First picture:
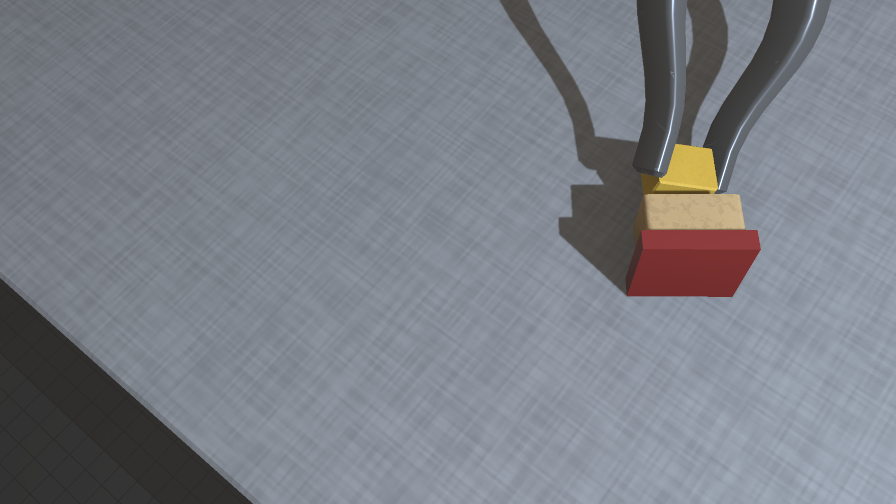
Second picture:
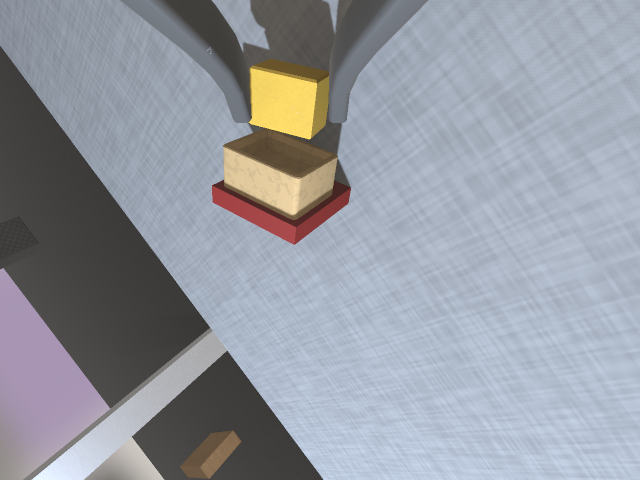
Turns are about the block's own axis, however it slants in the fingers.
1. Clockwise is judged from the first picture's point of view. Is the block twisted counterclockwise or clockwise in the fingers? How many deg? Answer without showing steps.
20.4° counterclockwise

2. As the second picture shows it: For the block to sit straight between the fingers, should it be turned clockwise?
No

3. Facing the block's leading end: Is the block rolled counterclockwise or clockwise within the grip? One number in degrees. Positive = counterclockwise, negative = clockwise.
+20.4

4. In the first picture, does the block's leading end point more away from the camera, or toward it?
Toward

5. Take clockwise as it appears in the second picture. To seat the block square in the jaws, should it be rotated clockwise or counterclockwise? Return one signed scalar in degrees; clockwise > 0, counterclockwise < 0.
-20.4
